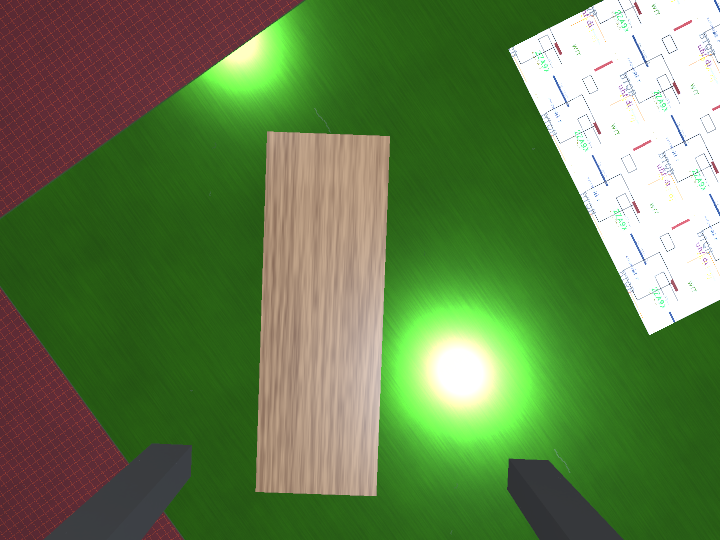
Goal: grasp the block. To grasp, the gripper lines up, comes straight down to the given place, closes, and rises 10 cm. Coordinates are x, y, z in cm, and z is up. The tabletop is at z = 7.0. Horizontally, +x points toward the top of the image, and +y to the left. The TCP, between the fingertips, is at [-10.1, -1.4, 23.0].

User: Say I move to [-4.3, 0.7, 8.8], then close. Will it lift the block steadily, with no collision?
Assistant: Yes.
